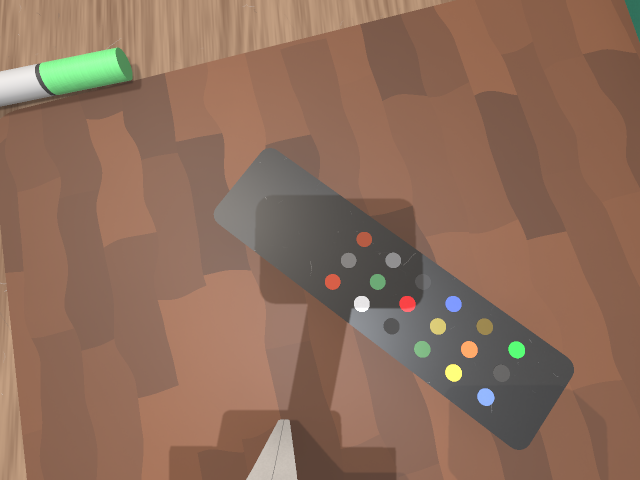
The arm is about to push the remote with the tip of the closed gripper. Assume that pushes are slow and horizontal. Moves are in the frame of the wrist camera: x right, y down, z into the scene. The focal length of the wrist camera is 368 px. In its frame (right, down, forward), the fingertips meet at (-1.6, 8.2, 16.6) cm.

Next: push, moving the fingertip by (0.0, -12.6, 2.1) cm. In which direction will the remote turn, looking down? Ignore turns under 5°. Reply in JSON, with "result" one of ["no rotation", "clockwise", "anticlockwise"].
{"result": "clockwise"}
